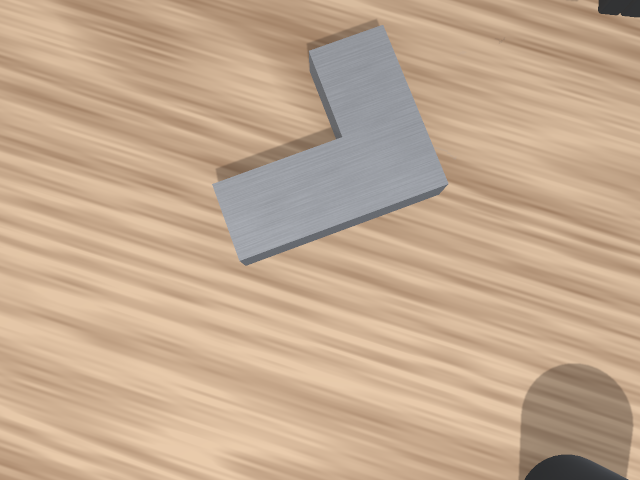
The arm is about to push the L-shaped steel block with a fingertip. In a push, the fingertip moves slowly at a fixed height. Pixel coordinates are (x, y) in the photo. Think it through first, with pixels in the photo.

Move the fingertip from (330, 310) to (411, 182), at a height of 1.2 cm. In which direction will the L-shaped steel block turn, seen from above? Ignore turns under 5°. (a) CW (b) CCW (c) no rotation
Center of mass: (339, 158)
Looking along the push, its line passes 2.8 cm right of the center of mass.
Pushing on the right turns it counterclockwise.
Answer: b
